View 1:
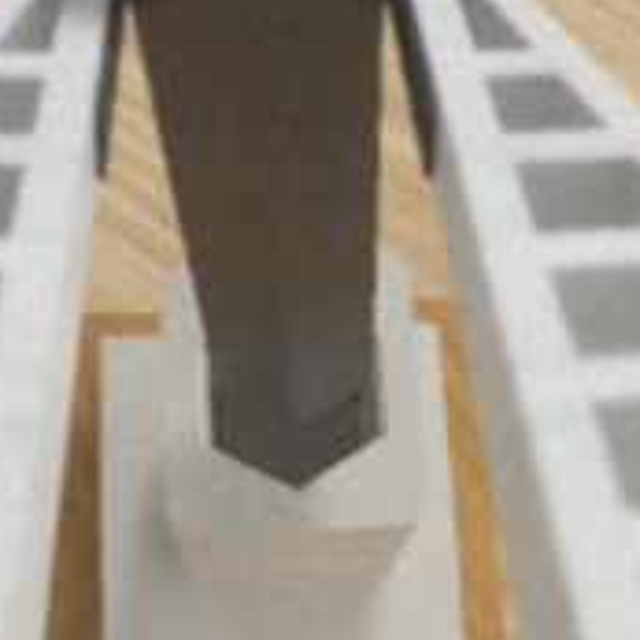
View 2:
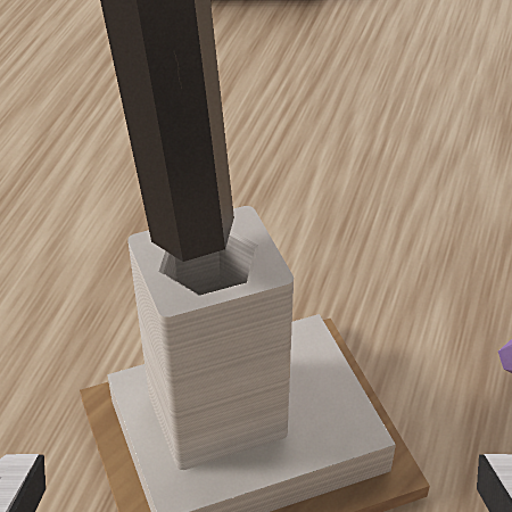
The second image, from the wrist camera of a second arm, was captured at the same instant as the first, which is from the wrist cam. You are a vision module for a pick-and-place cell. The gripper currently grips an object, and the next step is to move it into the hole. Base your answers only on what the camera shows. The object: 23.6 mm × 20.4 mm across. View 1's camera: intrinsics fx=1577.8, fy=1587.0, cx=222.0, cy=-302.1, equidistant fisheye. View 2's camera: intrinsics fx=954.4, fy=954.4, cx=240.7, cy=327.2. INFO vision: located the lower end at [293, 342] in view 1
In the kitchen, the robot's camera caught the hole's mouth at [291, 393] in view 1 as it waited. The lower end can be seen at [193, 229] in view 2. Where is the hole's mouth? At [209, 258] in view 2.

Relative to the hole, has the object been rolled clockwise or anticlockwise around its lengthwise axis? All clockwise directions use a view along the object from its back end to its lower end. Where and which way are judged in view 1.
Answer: clockwise

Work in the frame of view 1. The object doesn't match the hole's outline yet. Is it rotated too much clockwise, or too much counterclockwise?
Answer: It's rotated too much clockwise.

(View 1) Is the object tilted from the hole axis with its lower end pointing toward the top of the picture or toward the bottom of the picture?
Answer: down

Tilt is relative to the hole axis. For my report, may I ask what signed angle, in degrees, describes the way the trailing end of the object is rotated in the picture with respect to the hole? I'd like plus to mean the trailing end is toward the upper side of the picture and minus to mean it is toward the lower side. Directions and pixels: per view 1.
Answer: +4.5°

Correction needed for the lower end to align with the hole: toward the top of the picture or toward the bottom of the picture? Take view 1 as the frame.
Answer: down
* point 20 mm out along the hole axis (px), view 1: [295, 356]
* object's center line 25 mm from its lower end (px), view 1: [286, 270]
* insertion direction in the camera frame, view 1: [0.02, 0.63, 0.78]
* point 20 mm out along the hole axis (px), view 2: [206, 203]
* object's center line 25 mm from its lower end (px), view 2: [182, 160]
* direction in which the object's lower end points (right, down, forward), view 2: [0.07, 0.61, 0.79]
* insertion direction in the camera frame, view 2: [0.01, 0.67, 0.74]
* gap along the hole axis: 12 mm
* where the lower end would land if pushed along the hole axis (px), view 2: [195, 261]
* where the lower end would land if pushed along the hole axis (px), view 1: [291, 365]

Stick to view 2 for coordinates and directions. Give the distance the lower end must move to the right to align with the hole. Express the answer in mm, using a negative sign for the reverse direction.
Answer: 4

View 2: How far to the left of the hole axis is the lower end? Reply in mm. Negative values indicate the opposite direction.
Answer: 4
